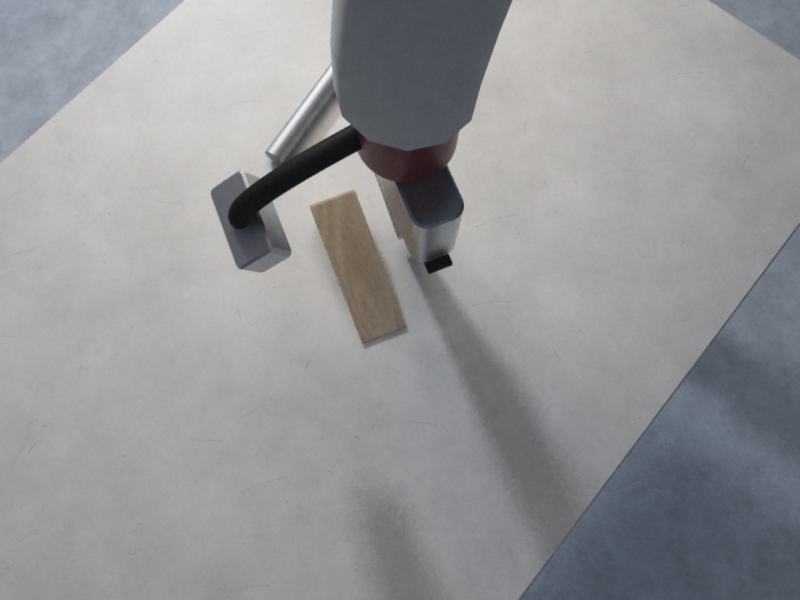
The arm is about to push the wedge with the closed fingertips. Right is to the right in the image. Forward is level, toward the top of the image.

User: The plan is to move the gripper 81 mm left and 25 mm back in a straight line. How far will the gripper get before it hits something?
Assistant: About 19 mm
